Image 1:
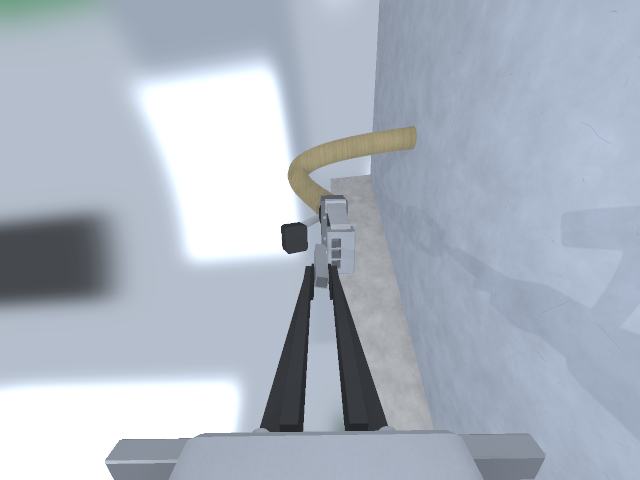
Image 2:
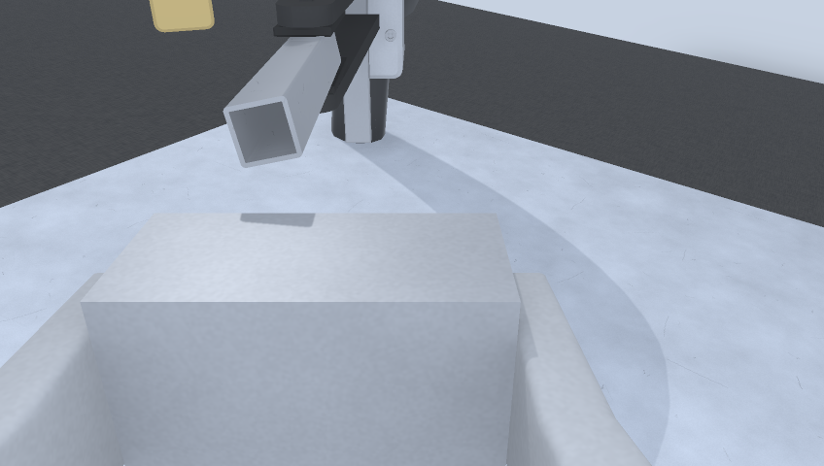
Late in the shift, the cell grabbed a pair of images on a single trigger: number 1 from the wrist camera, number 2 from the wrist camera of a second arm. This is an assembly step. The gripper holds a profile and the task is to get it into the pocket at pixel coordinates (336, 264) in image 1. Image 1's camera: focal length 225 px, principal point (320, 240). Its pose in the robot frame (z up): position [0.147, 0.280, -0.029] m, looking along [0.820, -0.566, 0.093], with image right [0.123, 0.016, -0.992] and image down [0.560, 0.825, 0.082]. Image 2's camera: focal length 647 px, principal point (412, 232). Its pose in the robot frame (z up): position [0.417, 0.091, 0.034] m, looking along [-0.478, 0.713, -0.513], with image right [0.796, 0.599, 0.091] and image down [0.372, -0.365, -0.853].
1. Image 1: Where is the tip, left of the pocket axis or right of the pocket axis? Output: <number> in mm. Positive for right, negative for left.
-15.6
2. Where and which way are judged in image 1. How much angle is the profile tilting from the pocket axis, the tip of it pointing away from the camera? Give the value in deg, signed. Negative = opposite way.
0.7
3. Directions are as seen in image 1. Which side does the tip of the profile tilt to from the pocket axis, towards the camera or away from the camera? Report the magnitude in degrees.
0.7 deg away
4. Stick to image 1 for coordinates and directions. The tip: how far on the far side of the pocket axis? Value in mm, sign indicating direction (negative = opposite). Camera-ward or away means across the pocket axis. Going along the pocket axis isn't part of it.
-24.6
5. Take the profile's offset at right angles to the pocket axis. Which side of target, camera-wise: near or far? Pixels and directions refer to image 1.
Near.
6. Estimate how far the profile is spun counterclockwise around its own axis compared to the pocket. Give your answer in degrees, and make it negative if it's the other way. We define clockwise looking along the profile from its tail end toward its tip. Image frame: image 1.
-11.2
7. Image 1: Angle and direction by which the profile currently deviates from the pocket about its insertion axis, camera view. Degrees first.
11.2° clockwise
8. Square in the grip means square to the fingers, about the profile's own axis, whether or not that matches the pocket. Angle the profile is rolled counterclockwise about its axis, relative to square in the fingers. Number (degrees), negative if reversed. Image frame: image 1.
-11.2
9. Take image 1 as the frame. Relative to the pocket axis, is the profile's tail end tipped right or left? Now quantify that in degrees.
0.8 deg right
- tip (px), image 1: (319, 248)
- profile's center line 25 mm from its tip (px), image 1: (320, 257)
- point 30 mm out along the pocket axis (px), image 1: (338, 277)
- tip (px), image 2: (263, 132)
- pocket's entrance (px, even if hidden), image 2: (411, 264)
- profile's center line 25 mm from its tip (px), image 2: (288, 93)
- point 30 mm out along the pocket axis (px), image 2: (411, 188)
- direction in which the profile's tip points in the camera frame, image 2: [0.01, 0.44, -0.90]
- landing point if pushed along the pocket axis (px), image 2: (249, 153)
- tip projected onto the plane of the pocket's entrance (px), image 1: (319, 245)
